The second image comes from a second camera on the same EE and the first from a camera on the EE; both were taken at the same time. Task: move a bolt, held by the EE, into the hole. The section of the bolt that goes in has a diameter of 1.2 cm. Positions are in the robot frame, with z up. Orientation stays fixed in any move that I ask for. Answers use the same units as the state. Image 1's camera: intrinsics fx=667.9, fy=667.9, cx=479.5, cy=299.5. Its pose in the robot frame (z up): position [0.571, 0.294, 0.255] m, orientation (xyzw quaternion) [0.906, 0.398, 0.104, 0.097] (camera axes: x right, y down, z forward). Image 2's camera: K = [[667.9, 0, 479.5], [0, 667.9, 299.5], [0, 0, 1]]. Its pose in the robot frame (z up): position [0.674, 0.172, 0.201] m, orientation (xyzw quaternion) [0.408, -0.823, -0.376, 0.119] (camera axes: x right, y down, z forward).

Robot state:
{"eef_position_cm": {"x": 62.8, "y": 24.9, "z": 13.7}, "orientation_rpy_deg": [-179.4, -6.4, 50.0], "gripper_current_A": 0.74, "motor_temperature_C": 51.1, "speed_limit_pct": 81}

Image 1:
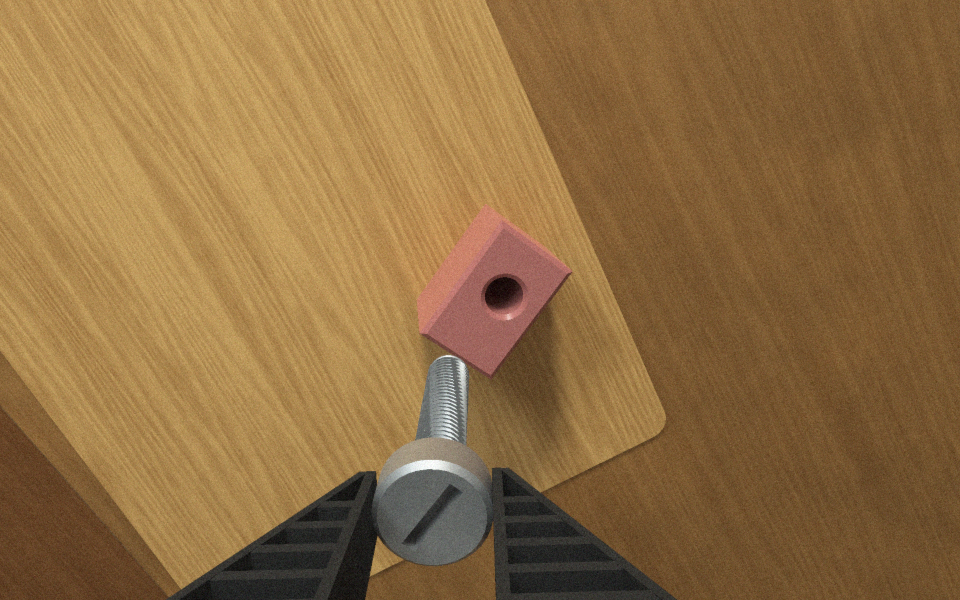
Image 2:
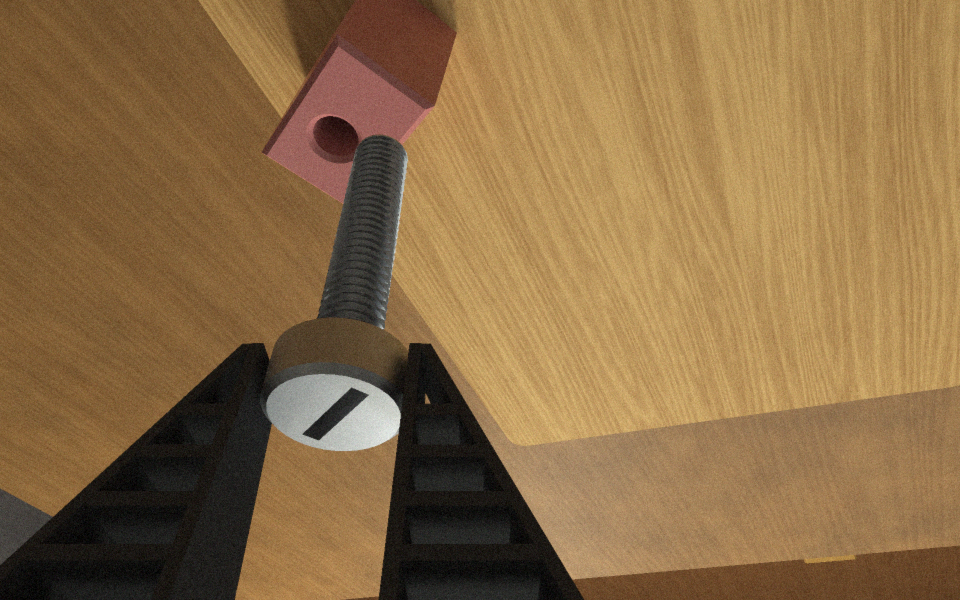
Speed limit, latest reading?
81%
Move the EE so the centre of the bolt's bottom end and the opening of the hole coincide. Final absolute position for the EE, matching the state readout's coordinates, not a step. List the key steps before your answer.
Now at {"x": 62.8, "y": 24.9, "z": 13.7}
Move by {"x": 0.2, "y": 2.5, "z": -2.7}
x: 62.8 + 0.2 = 63.0
y: 24.9 + 2.5 = 27.4
z: 13.7 - 2.7 = 11.0
Final answer: {"x": 63.0, "y": 27.4, "z": 11.0}
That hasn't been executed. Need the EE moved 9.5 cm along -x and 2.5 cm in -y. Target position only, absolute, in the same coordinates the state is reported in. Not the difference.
{"x": 53.3, "y": 22.4, "z": 13.7}
